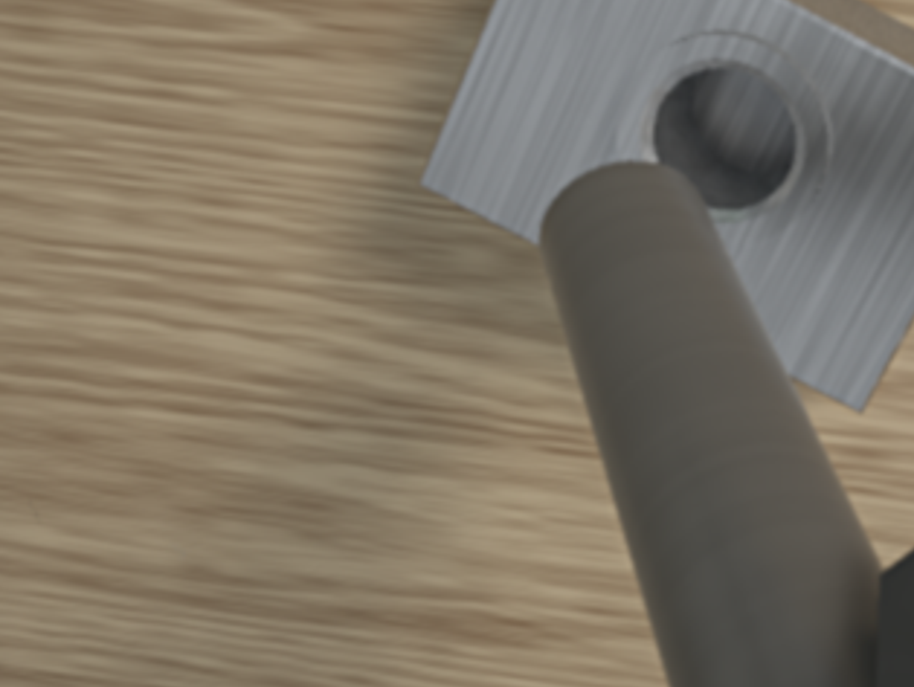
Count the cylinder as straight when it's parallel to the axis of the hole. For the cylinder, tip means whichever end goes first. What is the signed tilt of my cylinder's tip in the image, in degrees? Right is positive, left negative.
-27°
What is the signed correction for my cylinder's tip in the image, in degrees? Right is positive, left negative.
27°
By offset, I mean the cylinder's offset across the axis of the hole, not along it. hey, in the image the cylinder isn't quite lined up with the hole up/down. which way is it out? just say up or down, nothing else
down
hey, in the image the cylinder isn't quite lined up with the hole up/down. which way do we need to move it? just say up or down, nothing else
up
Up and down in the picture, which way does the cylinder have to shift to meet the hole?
Up
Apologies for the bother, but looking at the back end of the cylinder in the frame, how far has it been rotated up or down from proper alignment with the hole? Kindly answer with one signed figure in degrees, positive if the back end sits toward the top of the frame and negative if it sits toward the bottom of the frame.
-18°
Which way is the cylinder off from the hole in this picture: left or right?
left
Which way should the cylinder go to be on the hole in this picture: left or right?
right
